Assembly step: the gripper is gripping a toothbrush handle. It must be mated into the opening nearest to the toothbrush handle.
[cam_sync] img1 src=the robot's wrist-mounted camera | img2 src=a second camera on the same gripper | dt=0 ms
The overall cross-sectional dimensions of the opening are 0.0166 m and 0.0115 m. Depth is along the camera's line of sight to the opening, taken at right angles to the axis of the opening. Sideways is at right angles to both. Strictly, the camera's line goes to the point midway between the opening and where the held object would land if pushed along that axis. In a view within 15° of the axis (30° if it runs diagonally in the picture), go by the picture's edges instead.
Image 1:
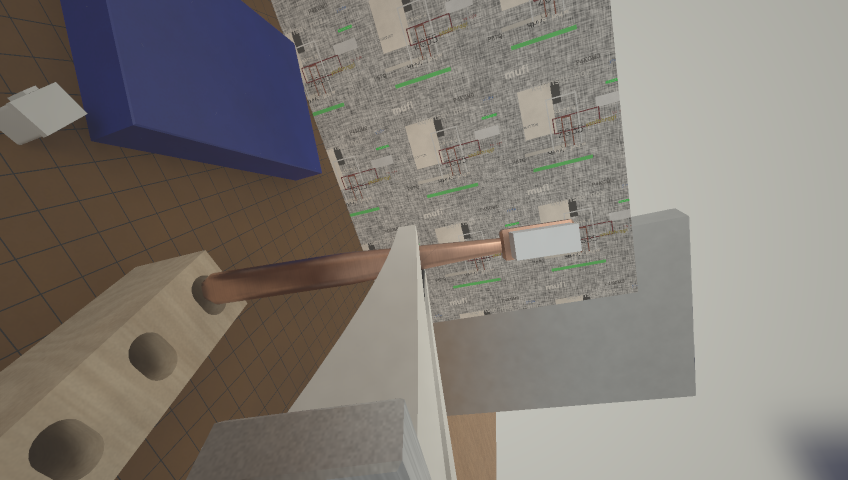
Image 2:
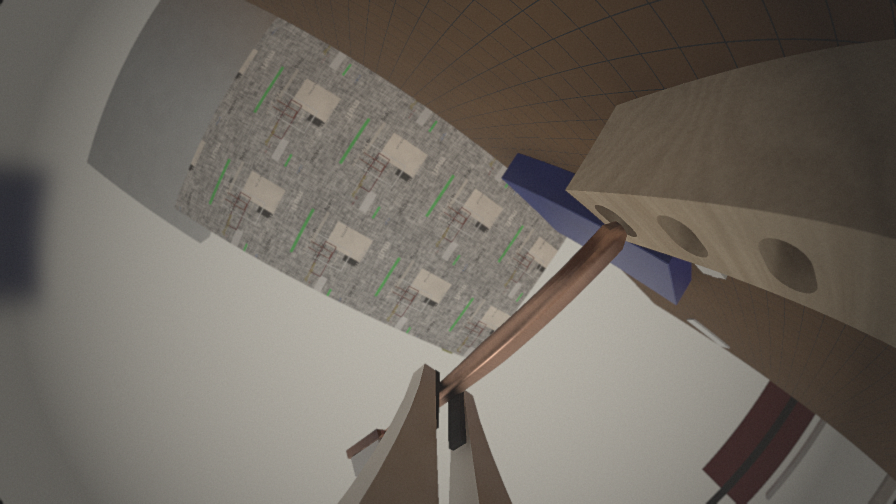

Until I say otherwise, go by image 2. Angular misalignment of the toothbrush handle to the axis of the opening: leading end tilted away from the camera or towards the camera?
Towards

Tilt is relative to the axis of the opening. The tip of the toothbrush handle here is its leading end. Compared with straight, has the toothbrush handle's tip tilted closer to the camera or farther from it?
Closer to the camera.

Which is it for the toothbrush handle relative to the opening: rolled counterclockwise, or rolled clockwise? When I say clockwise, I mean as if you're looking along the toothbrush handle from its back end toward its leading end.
Clockwise

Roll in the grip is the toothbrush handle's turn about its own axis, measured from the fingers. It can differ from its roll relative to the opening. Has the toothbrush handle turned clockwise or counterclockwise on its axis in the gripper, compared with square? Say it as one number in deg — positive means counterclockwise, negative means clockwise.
-28

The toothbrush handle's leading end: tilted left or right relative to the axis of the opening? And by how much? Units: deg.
11° right

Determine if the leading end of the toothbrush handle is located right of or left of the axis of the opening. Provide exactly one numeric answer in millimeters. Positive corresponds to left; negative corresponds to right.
-2.5

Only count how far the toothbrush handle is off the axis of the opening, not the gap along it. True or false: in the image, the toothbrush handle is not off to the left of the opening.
True
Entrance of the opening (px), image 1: (209, 295)
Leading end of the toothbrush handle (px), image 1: (206, 290)
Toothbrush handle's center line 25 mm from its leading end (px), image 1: (269, 280)
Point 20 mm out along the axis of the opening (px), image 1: (253, 286)
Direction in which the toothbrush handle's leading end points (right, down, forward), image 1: [-0.99, 0.15, 0.06]
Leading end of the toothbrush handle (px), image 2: (621, 228)
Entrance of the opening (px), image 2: (616, 221)
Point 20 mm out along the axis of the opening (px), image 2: (580, 277)
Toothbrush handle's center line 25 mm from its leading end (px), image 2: (564, 287)
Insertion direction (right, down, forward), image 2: [0.55, -0.82, -0.12]
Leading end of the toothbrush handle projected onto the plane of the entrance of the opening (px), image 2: (622, 226)
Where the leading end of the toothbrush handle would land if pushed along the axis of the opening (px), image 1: (204, 290)
